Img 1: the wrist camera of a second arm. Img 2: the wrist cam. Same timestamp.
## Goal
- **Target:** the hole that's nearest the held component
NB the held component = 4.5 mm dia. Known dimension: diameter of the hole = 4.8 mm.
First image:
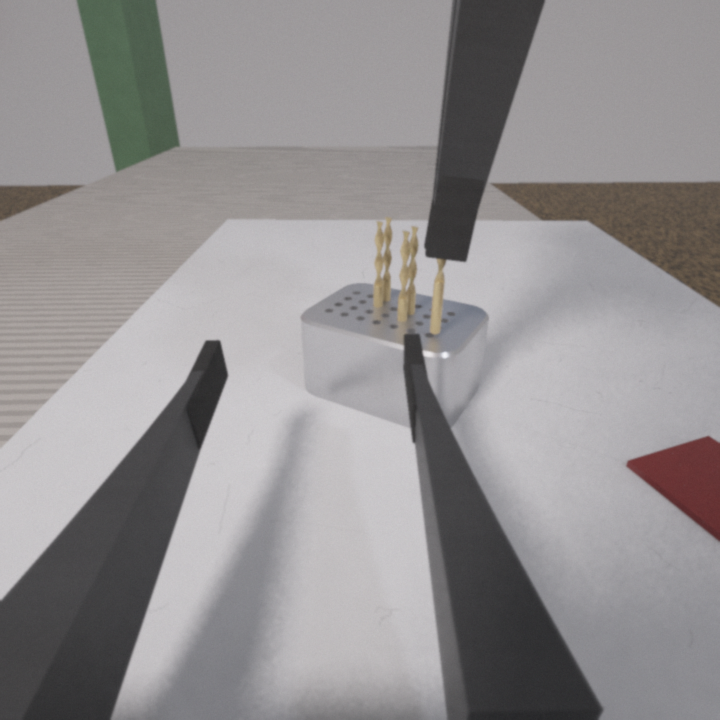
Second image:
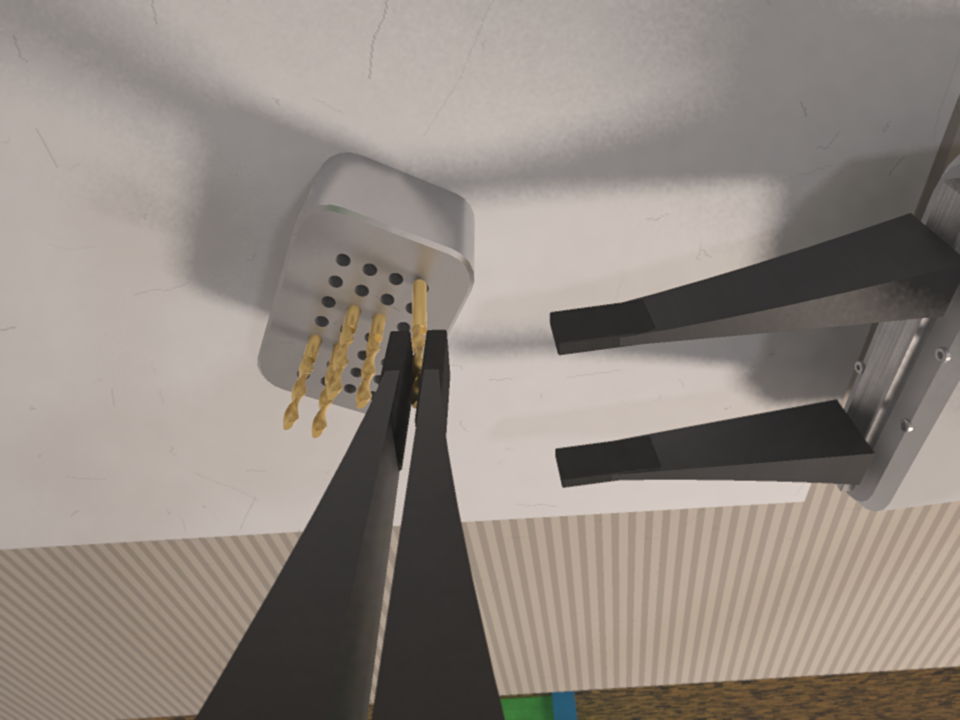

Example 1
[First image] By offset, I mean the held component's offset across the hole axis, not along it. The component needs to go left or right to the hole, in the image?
Left
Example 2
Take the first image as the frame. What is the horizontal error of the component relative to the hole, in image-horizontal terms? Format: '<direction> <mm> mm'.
right 2.3 mm
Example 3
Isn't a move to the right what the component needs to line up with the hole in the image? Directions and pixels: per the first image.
No
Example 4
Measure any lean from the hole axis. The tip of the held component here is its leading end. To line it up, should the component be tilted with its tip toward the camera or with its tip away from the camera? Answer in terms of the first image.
Tilt it 3.9° with its tip toward the camera.
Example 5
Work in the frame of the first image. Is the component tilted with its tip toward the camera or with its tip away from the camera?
It's tilted 3.9° with its tip away from the camera.
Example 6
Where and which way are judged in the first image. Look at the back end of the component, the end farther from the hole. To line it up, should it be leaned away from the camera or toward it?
Away
